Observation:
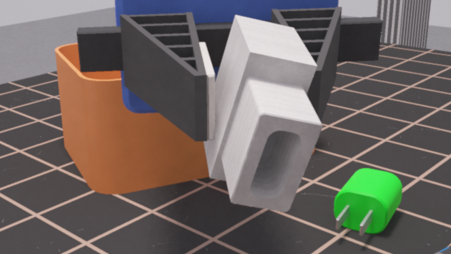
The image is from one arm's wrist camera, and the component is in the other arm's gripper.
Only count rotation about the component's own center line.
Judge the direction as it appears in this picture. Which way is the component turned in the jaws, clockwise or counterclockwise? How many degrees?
15° clockwise

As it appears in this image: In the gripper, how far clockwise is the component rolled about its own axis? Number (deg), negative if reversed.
15

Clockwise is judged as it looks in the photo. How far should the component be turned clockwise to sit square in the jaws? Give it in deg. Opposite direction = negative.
-15
